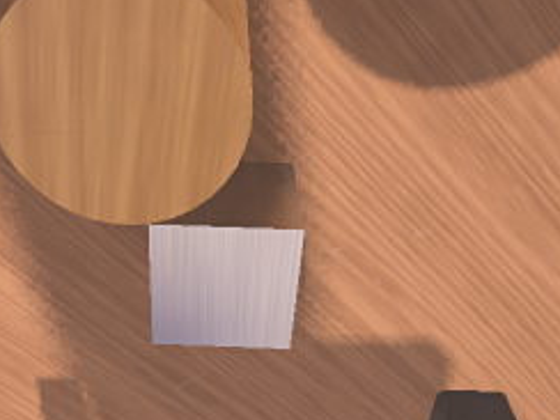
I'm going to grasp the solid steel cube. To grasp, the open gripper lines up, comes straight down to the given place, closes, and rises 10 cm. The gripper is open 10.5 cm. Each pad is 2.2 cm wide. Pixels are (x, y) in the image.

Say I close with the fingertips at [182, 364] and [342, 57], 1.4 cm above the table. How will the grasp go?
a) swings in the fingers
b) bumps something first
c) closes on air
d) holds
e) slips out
d
